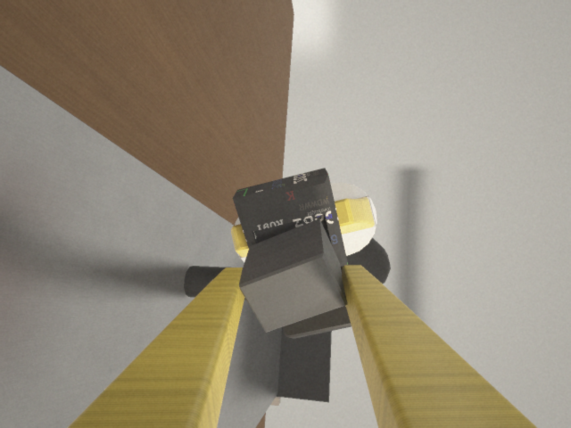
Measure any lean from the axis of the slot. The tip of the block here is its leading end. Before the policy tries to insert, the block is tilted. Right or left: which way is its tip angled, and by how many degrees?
Right, 2 degrees
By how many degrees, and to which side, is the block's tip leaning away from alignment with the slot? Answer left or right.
2 degrees, right
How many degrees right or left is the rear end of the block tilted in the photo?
2° left.
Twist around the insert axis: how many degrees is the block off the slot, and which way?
10°, counterclockwise
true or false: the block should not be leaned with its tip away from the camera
false
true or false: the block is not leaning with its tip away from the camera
true
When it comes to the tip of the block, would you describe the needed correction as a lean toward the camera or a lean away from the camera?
Away
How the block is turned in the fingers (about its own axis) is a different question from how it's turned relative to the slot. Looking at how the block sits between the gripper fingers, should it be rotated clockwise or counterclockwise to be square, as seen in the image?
Clockwise
